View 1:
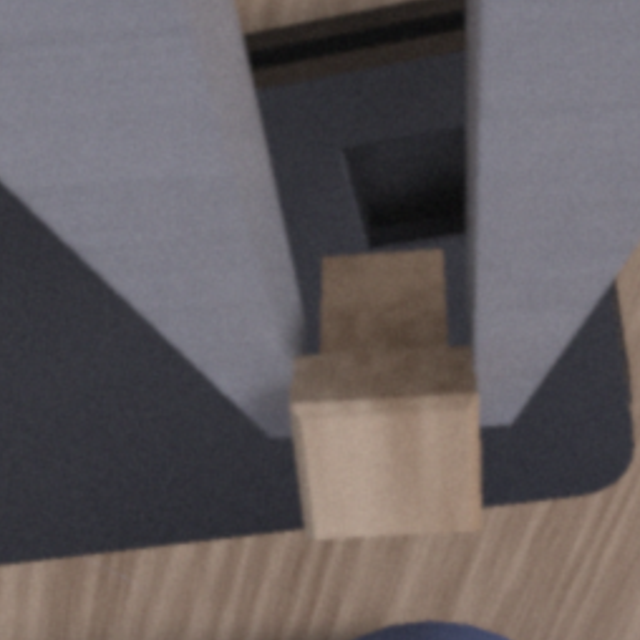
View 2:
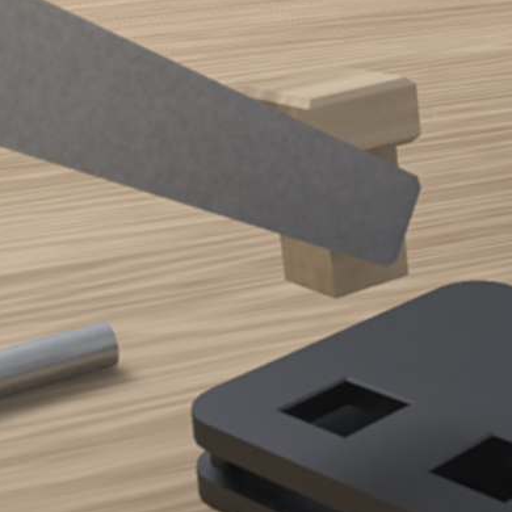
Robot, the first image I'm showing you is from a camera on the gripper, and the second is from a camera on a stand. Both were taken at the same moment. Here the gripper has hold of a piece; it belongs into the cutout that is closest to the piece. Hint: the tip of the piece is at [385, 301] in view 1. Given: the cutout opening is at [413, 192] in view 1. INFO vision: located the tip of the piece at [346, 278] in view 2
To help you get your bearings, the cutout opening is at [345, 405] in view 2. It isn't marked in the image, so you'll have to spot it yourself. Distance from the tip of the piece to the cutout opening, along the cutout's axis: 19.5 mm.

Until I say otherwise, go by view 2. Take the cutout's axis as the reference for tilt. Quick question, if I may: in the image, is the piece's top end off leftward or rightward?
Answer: It is off 3° leftward.

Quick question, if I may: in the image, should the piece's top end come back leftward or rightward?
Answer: It should come back 3° rightward.

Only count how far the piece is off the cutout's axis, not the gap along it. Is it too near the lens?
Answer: Yes

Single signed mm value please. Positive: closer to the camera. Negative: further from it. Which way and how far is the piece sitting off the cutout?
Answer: 1

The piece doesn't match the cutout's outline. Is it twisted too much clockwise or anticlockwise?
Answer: clockwise

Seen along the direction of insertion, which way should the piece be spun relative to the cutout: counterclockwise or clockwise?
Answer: It should be spun counterclockwise.

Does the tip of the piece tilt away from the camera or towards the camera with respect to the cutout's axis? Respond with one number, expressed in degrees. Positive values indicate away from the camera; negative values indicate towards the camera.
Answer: -3
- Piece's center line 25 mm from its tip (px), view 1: [388, 461]
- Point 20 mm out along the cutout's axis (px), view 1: [402, 302]
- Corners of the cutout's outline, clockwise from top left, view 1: [341, 151], [460, 130], [482, 232], [368, 250]
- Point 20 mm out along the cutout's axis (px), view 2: [337, 271]
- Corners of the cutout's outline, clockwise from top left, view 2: [278, 409], [346, 377], [412, 402], [344, 436]
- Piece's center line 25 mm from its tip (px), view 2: [327, 97]
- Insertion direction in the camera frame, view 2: [0.02, 0.95, 0.30]
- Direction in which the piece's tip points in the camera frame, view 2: [0.08, 0.97, 0.25]
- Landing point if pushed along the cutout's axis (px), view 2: [354, 409]
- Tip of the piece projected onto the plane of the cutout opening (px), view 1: [397, 194]

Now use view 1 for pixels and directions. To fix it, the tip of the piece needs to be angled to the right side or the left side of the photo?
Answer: It needs to be angled to the right side.

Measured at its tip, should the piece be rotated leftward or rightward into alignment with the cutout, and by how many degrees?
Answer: Rightward, 4°

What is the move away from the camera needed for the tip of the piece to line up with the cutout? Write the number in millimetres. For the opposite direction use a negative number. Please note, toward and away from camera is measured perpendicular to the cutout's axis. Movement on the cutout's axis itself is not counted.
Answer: 0
